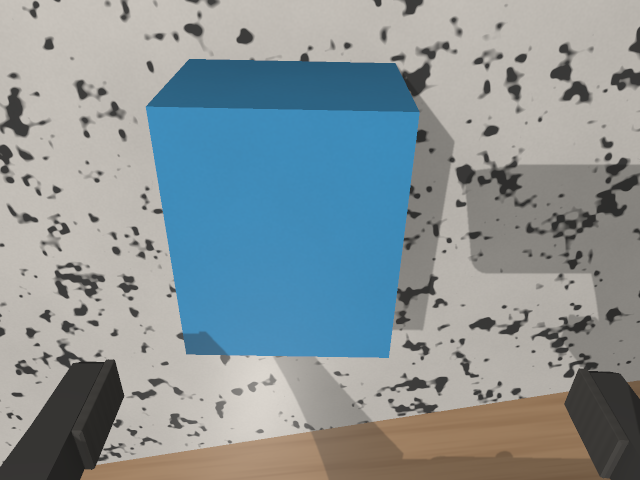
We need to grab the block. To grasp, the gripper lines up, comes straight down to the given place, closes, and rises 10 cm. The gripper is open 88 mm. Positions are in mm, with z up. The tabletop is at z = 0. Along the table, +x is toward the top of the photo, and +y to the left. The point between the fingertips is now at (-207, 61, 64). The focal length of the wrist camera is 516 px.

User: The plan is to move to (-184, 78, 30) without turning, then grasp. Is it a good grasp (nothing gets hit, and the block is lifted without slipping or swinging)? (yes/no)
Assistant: yes

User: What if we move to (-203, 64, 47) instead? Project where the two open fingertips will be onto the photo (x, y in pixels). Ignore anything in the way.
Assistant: (130, 303) and (531, 311)

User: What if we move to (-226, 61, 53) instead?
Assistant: (153, 398) and (529, 405)

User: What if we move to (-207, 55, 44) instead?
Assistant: (177, 311) and (563, 319)

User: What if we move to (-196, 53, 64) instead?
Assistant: (151, 334) and (628, 343)

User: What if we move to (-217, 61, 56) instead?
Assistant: (141, 380) and (543, 387)
